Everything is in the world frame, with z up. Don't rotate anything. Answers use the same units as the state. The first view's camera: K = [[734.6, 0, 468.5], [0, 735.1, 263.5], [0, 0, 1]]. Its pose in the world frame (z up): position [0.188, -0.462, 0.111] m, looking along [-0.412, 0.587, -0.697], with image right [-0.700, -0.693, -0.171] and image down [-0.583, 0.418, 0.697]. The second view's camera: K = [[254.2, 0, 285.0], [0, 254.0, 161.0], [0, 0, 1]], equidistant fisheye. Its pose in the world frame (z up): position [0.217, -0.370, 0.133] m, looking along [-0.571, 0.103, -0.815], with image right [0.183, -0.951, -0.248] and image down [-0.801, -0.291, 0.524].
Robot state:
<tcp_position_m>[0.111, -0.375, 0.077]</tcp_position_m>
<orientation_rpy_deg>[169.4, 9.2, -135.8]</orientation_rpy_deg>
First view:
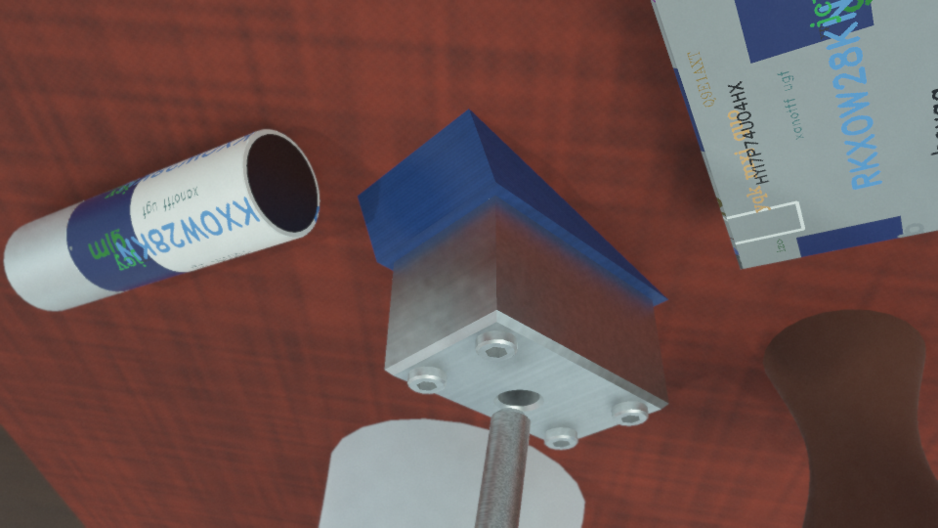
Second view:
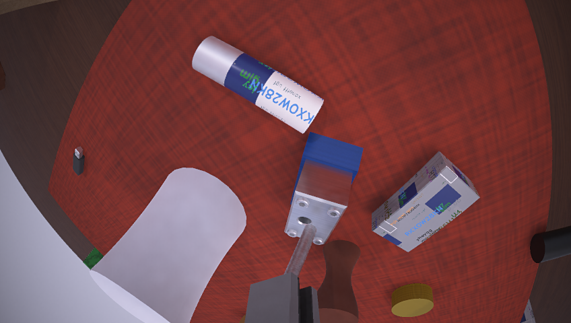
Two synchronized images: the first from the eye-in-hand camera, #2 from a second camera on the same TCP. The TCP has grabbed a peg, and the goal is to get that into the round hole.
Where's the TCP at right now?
[0.111, -0.375, 0.077]
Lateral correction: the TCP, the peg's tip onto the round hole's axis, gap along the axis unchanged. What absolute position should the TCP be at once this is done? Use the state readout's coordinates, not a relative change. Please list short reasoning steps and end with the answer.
Now at [0.111, -0.375, 0.077]
Move by [-0.006, 0.004, -0.001]
x: 0.111 - 0.006 = 0.105
y: -0.375 + 0.004 = -0.371
z: 0.077 - 0.001 = 0.076
Answer: [0.105, -0.371, 0.076]
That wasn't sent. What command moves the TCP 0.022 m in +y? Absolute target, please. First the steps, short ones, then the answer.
Now at [0.111, -0.375, 0.077]
Move by [0.000, 0.022, 0.000]
x: 0.111 + 0.000 = 0.111
y: -0.375 + 0.022 = -0.353
z: 0.077 + 0.000 = 0.077
Answer: [0.111, -0.353, 0.077]
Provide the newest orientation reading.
[169.4, 9.2, -135.8]
